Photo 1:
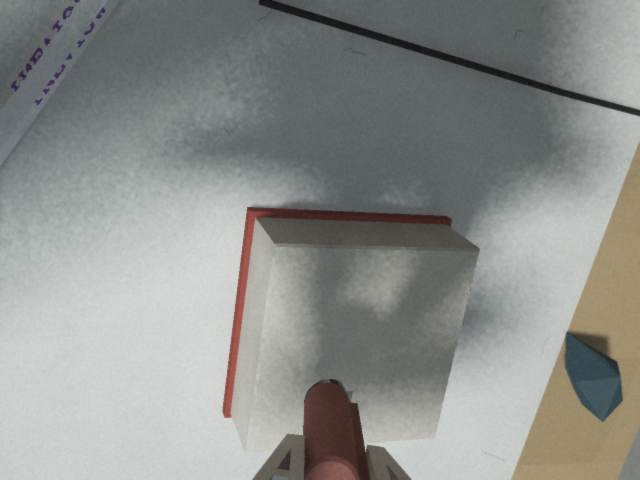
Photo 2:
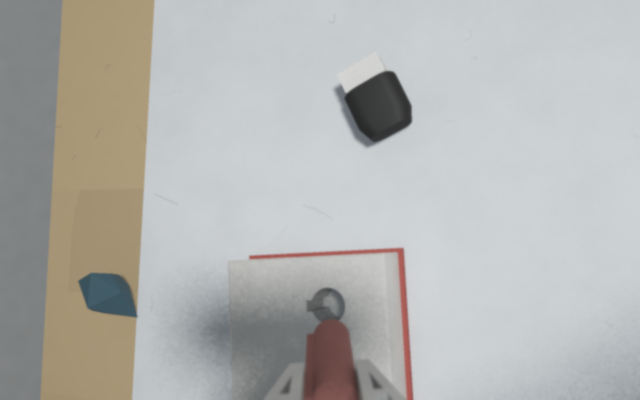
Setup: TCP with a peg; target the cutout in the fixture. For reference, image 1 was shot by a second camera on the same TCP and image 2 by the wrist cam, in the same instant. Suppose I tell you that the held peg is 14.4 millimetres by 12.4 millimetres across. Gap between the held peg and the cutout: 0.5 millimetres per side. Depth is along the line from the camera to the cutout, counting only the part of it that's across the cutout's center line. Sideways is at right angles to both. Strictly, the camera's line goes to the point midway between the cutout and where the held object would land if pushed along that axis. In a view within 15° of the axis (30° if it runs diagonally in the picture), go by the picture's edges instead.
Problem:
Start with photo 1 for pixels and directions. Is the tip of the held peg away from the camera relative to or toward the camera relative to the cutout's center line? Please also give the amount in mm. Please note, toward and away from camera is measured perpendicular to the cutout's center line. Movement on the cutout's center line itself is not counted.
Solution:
11 mm toward

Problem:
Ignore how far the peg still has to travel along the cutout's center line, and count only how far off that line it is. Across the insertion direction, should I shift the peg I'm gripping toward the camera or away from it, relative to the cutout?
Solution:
I should shift it away from the camera.

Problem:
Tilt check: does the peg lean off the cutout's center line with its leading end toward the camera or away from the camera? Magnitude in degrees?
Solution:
22.0 degrees away

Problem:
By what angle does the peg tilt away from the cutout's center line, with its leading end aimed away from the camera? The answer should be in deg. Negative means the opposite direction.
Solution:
22.0
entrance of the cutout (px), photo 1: [325, 398]
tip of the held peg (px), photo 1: [326, 403]
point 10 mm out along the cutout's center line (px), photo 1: [336, 417]
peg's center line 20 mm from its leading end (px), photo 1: [328, 432]
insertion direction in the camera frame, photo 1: [-0.32, -0.36, 0.88]
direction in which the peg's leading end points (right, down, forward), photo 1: [0.00, -0.12, 0.99]
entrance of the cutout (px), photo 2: [328, 305]
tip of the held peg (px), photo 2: [331, 336]
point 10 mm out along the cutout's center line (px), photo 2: [318, 308]
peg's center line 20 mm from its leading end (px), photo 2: [332, 359]
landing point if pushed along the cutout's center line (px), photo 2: [345, 329]
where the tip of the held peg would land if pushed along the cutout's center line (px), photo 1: [309, 373]
